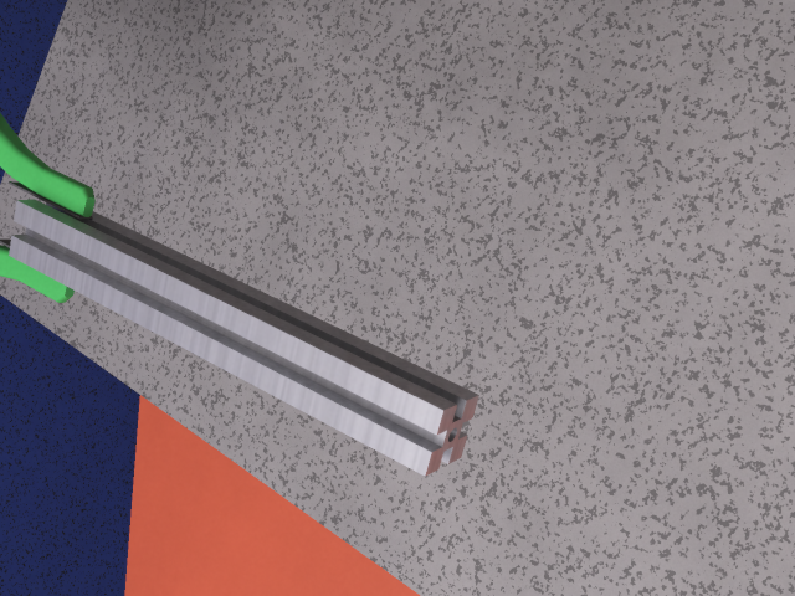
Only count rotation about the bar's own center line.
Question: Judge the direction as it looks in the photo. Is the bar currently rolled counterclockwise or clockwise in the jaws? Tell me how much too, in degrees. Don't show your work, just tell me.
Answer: counterclockwise, 5°

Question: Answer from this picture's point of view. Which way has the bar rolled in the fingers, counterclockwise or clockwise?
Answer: counterclockwise

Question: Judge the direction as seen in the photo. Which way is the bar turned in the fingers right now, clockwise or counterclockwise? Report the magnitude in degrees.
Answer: counterclockwise, 5°
